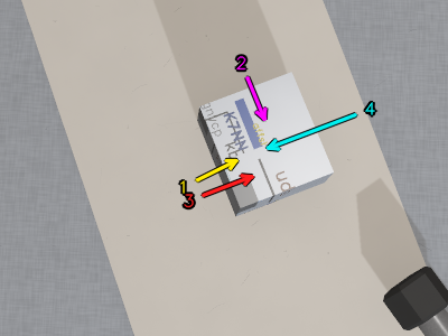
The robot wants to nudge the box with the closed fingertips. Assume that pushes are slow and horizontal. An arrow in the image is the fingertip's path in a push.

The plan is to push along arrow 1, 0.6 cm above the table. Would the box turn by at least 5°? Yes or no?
No
